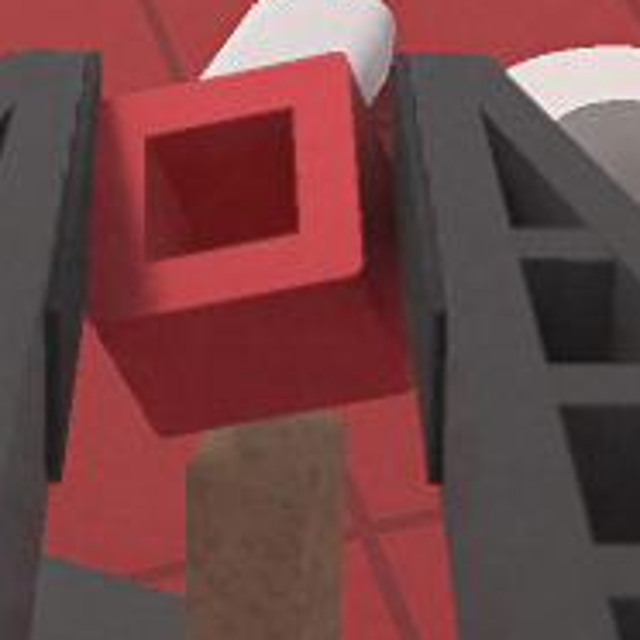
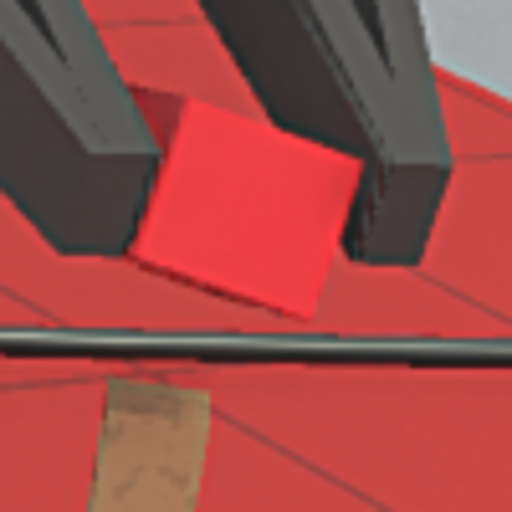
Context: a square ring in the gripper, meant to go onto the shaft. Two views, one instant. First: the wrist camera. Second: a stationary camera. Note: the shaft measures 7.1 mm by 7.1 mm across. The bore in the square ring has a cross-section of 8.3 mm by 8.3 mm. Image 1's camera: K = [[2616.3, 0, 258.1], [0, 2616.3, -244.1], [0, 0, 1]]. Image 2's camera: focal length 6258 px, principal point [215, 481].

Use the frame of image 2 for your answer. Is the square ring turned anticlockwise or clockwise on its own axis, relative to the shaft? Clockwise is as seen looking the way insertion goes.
Anticlockwise
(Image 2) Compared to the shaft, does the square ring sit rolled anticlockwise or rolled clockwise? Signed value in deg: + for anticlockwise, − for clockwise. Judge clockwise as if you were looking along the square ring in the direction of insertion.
22
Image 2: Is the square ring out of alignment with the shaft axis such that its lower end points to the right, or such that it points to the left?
Left
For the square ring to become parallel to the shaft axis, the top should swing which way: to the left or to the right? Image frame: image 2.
Left
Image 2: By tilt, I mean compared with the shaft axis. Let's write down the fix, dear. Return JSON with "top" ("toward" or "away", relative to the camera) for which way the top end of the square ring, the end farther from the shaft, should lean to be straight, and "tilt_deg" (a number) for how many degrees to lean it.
{"top": "toward", "tilt_deg": 19}
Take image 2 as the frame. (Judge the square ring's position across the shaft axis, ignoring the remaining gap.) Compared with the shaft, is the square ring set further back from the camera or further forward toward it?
Further forward
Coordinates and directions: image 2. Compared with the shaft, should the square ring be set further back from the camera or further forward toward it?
Further back
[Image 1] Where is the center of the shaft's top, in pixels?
[267, 442]
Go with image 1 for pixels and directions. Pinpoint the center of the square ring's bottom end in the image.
[280, 304]
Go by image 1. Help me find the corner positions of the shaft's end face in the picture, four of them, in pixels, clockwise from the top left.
[233, 384], [346, 417], [302, 503], [185, 467]
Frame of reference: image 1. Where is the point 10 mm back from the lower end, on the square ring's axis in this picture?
[228, 200]
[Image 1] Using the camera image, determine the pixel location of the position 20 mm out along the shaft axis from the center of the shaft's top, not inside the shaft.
[270, 167]
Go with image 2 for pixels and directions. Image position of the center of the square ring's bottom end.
[177, 279]
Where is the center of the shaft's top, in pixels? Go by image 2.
[158, 401]
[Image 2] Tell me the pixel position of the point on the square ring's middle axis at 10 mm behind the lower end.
[224, 142]
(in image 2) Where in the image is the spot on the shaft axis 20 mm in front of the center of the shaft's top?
[204, 128]
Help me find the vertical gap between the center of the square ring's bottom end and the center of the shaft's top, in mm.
9.4 mm
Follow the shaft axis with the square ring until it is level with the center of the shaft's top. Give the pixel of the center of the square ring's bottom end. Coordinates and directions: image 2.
[155, 406]
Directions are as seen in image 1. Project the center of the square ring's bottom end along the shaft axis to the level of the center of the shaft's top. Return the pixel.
[278, 428]
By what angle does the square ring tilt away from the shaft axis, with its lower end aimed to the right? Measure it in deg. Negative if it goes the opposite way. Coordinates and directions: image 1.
16
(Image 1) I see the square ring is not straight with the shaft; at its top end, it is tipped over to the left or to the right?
It is tipped to the left.
